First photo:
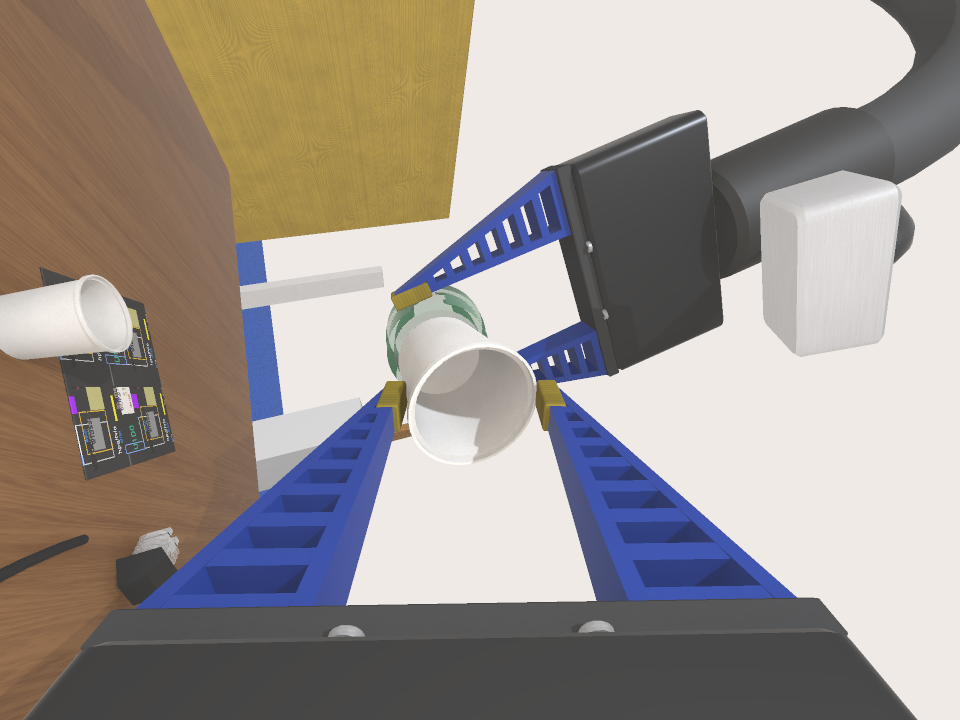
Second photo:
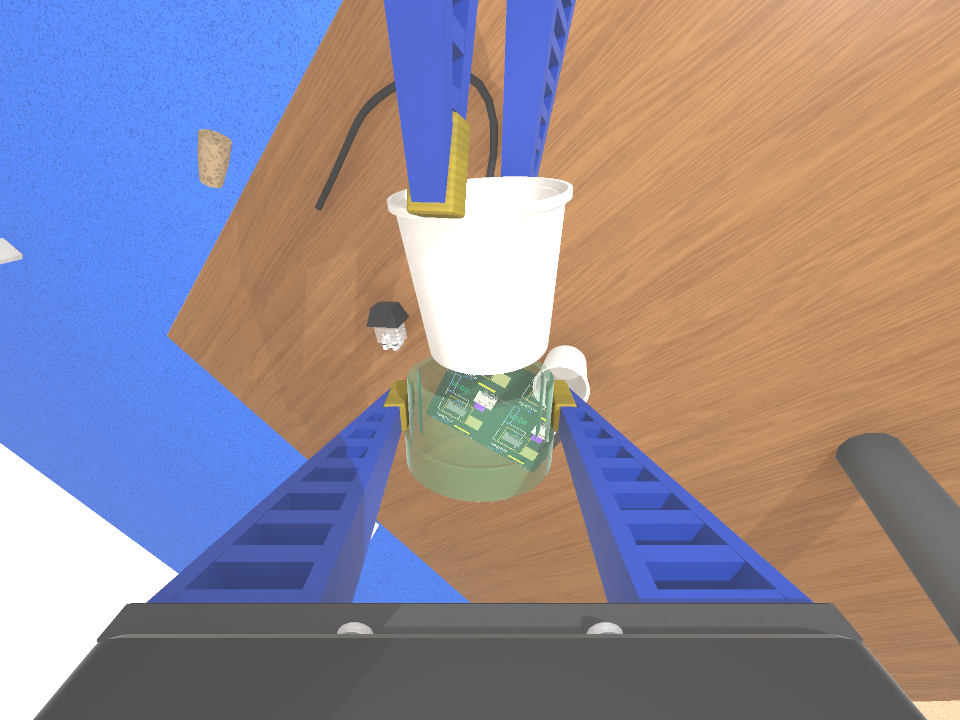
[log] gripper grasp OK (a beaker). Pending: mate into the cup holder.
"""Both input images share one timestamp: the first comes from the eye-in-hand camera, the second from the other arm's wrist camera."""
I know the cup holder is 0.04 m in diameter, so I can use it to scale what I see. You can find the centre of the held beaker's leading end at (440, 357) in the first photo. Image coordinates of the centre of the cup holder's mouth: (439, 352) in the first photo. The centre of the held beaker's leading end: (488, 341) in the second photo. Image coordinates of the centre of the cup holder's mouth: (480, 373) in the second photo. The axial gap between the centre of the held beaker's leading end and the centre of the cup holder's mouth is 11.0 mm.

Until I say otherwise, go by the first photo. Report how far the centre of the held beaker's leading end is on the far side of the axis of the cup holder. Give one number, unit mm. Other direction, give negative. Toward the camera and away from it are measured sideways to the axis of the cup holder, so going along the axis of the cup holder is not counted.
-2
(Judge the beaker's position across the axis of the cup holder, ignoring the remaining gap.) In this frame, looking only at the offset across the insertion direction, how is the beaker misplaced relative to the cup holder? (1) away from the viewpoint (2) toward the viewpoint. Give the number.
2
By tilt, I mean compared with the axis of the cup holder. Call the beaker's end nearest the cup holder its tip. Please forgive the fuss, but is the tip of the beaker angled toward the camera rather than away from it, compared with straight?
Yes
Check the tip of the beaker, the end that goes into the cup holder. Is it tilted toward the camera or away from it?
Toward the camera
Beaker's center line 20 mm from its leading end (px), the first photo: (455, 378)
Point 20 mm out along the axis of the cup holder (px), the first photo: (442, 371)
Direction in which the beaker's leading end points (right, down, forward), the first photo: [-0.36, -0.39, 0.85]
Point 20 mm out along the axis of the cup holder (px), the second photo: (481, 312)
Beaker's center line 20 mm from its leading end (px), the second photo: (484, 279)
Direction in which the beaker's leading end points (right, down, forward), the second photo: [0.07, 0.85, 0.53]
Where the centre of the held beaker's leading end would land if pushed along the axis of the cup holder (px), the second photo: (487, 374)
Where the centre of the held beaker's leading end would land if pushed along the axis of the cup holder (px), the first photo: (439, 347)
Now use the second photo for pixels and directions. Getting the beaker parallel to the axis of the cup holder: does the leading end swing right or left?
Left
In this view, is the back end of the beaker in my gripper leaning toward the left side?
Yes
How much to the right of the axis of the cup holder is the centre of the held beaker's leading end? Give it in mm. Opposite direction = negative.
2
